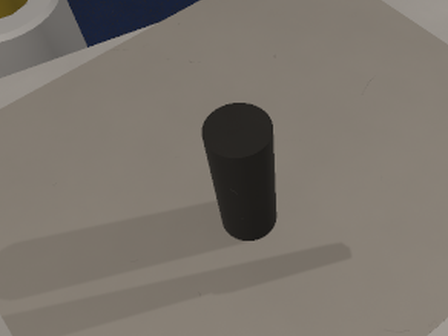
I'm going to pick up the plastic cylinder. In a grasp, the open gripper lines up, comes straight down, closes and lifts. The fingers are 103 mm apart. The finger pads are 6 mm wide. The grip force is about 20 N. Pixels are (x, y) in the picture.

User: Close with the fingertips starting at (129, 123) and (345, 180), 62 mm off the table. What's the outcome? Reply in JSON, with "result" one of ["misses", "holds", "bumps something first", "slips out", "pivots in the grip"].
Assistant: {"result": "holds"}
